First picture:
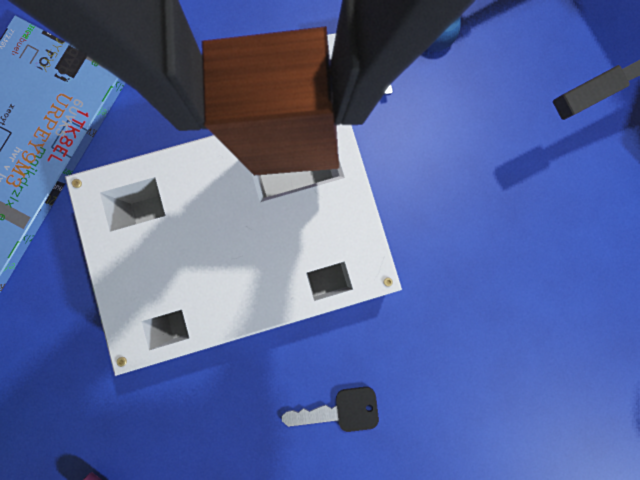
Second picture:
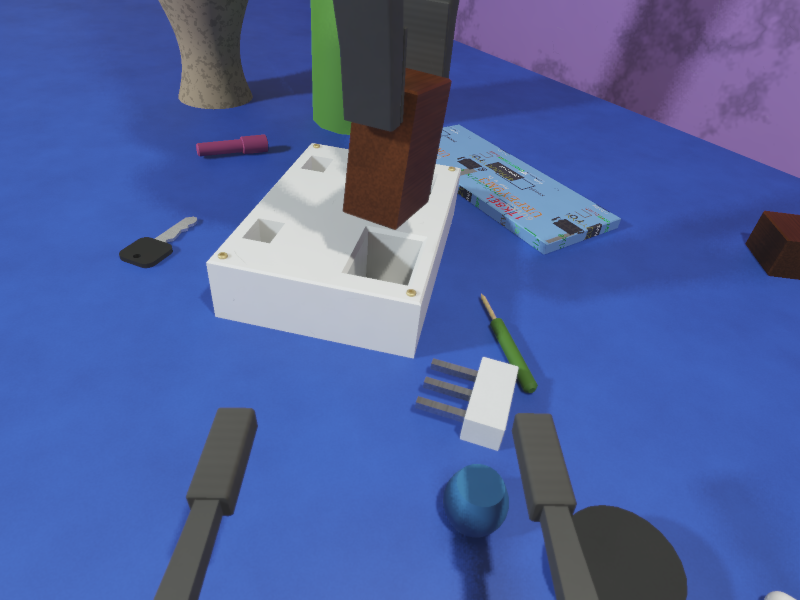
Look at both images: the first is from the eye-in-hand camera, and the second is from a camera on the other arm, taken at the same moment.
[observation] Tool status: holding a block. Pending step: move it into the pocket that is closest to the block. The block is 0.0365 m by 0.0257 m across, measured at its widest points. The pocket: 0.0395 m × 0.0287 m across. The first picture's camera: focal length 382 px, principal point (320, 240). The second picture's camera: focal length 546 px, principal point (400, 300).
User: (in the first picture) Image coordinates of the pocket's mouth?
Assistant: (293, 158)
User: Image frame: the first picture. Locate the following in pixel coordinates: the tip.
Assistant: (295, 143)
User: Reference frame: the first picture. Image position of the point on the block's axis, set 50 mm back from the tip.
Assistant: (269, 85)
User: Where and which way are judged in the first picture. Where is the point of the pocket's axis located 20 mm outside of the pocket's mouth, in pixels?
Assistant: (291, 145)
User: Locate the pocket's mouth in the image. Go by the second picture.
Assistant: (387, 253)
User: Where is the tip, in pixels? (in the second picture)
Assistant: (387, 208)
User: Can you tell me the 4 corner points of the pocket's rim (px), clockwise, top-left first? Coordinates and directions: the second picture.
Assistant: (368, 228), (423, 238), (408, 283), (346, 271)
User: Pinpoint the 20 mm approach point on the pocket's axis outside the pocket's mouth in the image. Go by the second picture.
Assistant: (390, 217)
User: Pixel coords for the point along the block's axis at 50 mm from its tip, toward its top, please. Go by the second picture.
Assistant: (404, 94)
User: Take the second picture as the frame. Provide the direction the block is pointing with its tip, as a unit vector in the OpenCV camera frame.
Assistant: [-0.15, 0.82, 0.55]
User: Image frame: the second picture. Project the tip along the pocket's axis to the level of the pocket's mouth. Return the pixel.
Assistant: (383, 255)
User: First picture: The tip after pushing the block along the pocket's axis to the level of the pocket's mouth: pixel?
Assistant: (297, 160)
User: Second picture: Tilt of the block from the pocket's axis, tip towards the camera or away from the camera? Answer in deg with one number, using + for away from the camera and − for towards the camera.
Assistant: -5
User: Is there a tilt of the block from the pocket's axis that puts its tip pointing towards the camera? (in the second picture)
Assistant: Yes
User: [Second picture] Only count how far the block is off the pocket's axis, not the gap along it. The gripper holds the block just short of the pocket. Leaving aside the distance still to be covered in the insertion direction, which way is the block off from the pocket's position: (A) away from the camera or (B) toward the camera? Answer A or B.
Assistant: B
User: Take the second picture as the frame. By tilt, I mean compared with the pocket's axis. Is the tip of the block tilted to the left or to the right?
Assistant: The tip is tilted to the left.
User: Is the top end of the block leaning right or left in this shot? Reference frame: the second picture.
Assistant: Right.
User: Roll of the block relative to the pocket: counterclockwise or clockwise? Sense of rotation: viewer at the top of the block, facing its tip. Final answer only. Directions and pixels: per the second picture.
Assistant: Clockwise
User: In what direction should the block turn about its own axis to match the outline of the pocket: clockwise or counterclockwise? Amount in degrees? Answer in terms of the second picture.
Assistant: Counterclockwise, 13°
